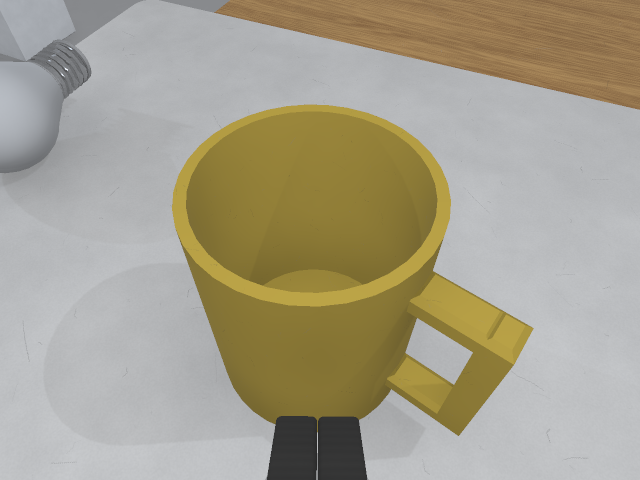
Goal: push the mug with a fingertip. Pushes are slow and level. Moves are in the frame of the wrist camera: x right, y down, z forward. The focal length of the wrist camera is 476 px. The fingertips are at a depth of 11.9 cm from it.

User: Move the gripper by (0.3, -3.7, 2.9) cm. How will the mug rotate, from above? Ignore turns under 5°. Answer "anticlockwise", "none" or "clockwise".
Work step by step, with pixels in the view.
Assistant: The push goes from (317, 433) to (326, 278).
In the view, it goes mostly up.
The center of mass is at (327, 299). Projected to the push's height, it's at (328, 271).
The push's line passes through the center of mass.
Pushing up, through the center of mass, slides it with almost no turn.
Answer: none

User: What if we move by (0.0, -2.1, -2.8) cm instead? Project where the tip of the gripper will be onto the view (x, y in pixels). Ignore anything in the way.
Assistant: (316, 381)

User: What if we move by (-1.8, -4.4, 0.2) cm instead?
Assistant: (246, 256)

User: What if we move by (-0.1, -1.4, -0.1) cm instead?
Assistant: (313, 377)
